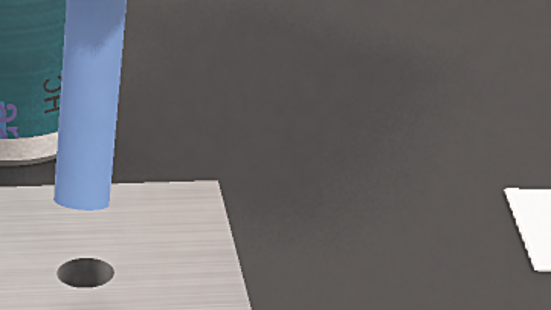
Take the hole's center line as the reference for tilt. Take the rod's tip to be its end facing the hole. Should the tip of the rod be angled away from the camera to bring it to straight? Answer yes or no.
yes

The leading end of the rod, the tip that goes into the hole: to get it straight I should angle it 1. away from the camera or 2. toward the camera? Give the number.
1

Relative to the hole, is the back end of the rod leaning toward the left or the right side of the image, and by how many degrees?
Toward the right side, 6 degrees

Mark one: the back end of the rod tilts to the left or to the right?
right

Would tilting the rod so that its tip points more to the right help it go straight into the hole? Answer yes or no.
yes
